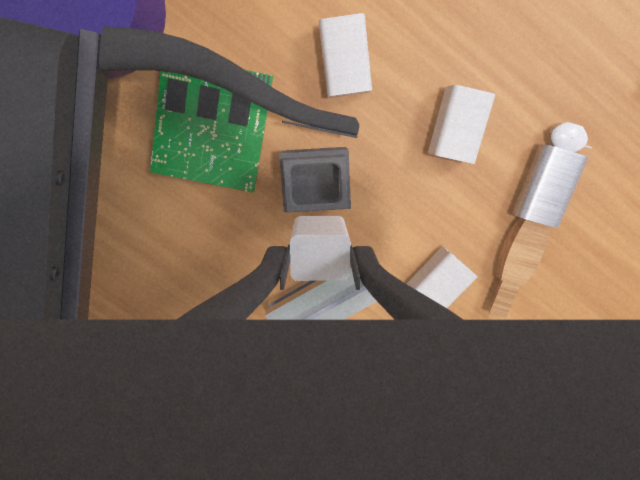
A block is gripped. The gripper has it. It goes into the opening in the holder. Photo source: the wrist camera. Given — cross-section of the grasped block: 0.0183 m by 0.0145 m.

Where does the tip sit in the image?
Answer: (319, 235)
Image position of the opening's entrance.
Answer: (315, 184)
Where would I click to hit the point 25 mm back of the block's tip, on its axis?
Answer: (320, 254)
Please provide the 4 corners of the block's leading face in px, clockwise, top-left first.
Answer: (294, 216), (344, 216), (343, 254), (294, 254)
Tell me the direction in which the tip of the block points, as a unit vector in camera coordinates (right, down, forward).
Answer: [-0.01, -0.25, 0.97]
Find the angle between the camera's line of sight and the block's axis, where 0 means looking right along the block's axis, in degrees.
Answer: 14 degrees
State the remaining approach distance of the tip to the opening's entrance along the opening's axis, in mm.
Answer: Hard to tell from nearly end-on: about 9 to 27 mm. A side view would settle it.
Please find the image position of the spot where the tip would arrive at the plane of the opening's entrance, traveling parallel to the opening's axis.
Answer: (319, 227)
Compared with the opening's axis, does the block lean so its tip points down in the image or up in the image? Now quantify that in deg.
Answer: 0 degrees
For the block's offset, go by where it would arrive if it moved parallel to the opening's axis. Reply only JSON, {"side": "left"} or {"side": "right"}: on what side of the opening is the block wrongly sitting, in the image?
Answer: {"side": "right"}
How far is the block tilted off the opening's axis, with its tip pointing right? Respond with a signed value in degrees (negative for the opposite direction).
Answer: 0
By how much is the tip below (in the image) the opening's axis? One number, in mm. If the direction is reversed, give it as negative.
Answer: 16.9
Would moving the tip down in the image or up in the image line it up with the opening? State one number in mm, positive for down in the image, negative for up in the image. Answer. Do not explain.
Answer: -16.9
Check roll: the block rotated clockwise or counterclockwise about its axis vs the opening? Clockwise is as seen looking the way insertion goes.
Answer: clockwise
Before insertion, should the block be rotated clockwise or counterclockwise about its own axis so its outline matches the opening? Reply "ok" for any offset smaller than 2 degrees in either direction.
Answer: counterclockwise
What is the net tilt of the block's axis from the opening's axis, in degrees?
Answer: 0 degrees
